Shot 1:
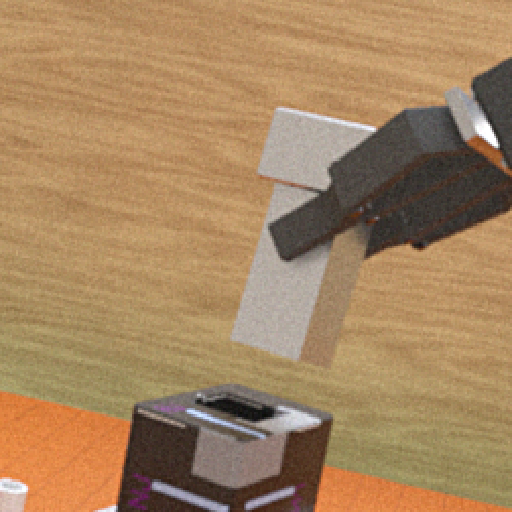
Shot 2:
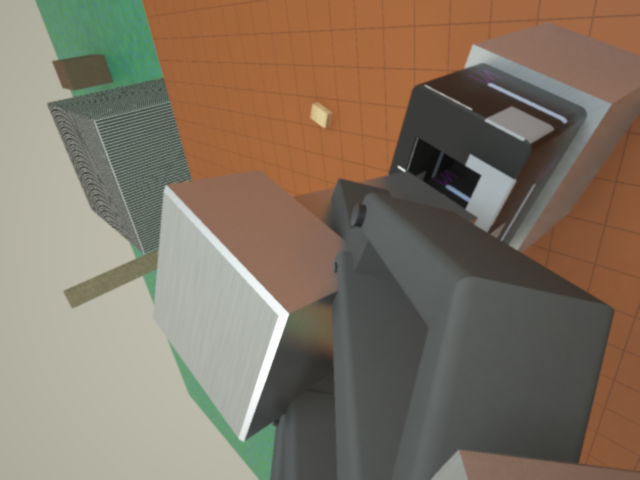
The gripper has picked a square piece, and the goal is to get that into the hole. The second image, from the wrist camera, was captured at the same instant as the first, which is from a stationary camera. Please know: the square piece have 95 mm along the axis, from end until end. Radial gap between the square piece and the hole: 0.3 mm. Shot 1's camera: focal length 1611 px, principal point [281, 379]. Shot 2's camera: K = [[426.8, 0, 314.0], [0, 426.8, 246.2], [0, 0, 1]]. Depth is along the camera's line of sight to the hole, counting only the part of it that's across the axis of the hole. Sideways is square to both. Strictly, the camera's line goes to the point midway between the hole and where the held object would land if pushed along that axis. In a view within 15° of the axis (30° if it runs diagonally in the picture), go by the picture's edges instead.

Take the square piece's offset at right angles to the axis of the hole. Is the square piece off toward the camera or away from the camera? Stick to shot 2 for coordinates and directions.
toward the camera
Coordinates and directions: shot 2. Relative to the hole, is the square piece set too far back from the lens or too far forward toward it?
Too far forward toward the lens, 7.2 mm.
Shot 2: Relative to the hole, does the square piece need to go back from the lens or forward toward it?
Back from the lens, 7.2 mm.
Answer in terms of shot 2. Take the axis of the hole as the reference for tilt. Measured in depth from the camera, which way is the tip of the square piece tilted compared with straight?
Away from the camera
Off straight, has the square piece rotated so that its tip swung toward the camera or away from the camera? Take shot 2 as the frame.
Away from the camera
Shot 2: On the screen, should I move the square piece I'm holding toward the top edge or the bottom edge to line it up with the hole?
top
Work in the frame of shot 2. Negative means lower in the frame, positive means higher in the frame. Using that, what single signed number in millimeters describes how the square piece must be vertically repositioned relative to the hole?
+11.6 mm
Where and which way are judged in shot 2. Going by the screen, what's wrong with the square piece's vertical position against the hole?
It's low
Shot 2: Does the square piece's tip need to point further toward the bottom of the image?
No
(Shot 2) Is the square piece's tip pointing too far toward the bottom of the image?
Yes
